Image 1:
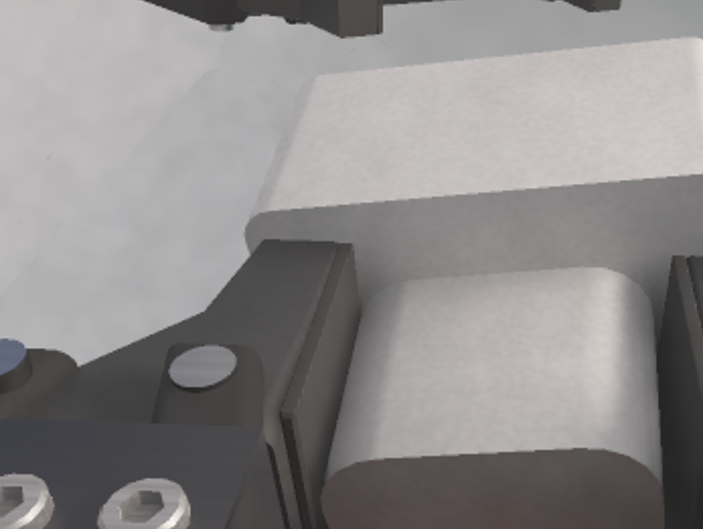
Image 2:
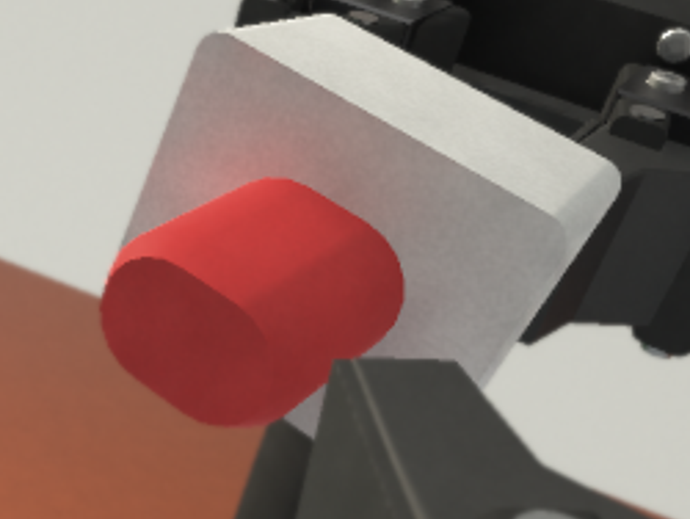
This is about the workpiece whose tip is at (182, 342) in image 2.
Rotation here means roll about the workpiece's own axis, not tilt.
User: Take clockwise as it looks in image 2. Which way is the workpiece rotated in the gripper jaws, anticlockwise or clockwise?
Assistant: clockwise
